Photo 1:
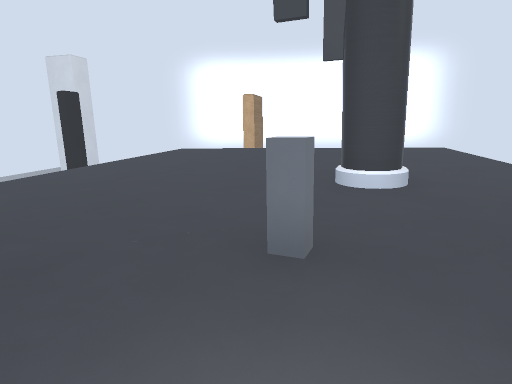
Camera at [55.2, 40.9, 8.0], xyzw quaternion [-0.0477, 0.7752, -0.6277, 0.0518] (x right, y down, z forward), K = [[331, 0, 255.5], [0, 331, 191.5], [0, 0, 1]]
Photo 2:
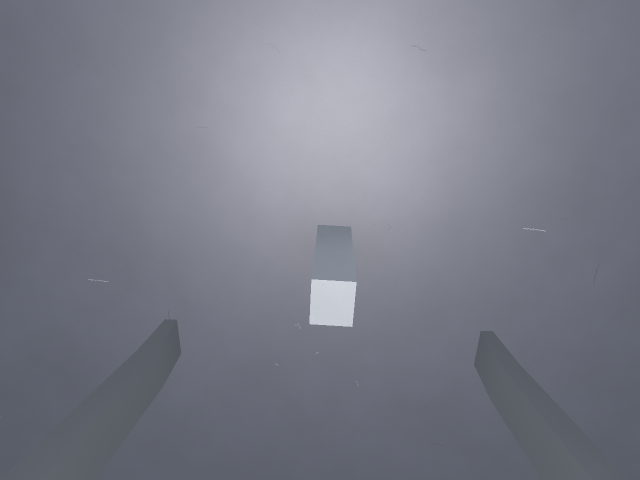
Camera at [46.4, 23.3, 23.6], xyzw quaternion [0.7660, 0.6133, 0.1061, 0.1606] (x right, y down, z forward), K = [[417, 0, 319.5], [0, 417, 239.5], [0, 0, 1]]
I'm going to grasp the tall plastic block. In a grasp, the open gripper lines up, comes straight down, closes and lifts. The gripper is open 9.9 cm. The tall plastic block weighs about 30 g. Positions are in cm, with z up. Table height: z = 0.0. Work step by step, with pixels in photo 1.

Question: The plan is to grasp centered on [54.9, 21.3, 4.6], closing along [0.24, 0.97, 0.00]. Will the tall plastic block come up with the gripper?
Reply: Open fingertips: [283, 197] and [324, 168]
Their height above the table: 4.6 cm
Way in: clear.
The fingers overlap it by 2.5 cm from their tips.
Width at the pads: 1.9 cm
Once gripped, the pads press on it head-on.
Weight: about 30 g
Center of mass: [290, 195], 1.0 cm horizontally from the middle of where it's gripped
The pads can hold that.
Answer: Yes
